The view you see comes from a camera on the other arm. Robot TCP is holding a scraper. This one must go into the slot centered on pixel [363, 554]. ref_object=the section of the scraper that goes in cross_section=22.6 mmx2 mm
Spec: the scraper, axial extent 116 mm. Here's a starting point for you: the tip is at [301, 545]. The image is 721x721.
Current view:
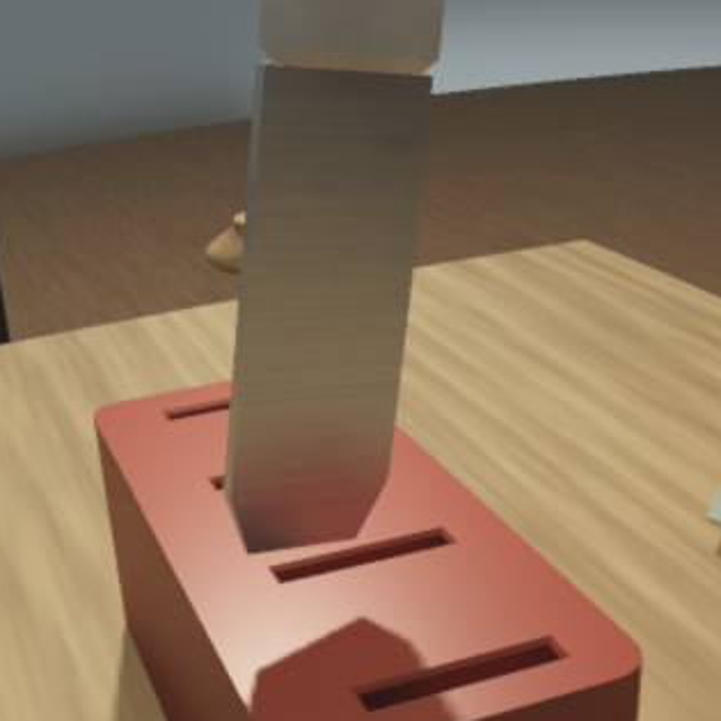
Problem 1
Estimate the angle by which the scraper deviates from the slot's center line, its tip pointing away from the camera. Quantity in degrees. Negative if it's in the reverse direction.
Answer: -4

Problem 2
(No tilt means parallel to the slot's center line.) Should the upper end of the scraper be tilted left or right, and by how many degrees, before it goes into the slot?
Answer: Left, 10 degrees

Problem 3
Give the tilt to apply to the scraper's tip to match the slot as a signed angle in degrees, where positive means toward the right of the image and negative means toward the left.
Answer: +10°

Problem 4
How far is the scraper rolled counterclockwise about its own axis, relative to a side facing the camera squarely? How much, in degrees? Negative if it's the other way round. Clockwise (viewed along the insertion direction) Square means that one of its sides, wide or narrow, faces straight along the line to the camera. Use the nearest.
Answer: +33

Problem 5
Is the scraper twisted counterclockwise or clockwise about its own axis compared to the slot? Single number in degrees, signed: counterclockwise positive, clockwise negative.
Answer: +12

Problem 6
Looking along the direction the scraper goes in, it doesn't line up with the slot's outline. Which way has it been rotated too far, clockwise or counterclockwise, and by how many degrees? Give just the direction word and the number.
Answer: counterclockwise 12

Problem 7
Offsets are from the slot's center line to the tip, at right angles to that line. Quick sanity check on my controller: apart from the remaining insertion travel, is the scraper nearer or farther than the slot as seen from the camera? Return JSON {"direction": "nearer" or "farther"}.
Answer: {"direction": "nearer"}
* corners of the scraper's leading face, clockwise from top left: [245, 551], [351, 536], [355, 539], [248, 554]
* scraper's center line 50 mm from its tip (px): [341, 143]
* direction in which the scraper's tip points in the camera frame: [-0.06, 0.93, 0.36]
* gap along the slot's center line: 8.5 mm
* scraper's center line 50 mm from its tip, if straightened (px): [263, 147]
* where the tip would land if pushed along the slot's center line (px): [306, 603]
